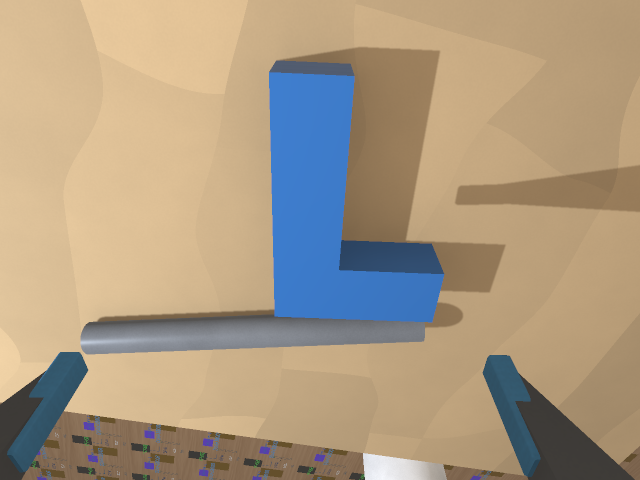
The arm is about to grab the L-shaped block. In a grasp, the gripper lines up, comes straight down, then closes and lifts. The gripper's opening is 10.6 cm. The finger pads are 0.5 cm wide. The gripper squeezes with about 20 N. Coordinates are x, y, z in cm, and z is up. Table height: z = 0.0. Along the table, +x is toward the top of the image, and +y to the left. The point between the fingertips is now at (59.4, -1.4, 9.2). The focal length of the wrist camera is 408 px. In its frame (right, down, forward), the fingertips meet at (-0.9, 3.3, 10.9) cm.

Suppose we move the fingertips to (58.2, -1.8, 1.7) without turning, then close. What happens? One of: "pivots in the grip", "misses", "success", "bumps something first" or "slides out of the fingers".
success

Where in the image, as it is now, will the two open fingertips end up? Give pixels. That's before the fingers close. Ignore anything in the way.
(187, 245) and (429, 247)
